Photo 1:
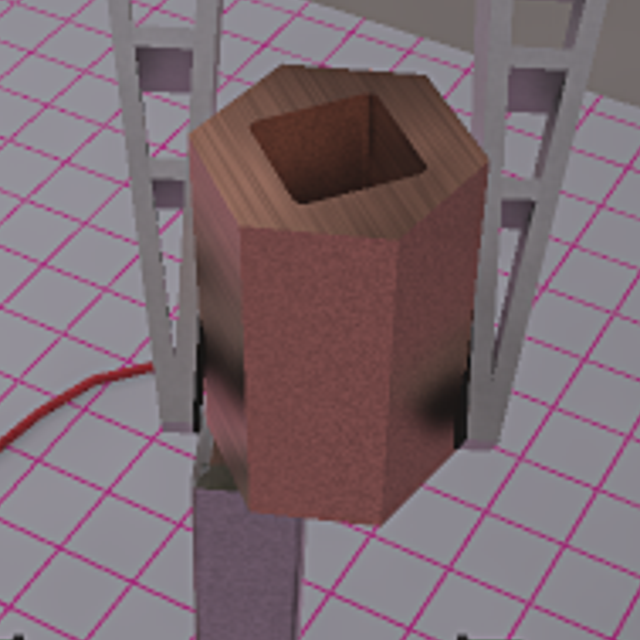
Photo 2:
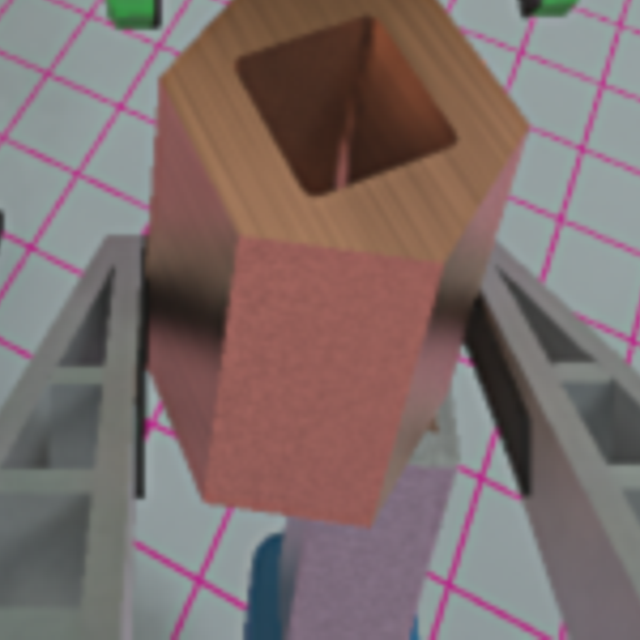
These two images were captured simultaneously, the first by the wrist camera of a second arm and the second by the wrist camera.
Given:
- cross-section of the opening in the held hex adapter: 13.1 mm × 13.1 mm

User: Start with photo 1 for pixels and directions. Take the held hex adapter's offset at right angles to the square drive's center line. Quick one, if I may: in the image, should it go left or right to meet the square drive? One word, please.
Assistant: left
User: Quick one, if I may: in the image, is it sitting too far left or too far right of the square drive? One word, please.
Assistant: right
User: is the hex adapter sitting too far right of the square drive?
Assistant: yes
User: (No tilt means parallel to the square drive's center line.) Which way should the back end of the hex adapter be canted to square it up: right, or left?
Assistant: It should be canted right.
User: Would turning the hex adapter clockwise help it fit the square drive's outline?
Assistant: Yes.
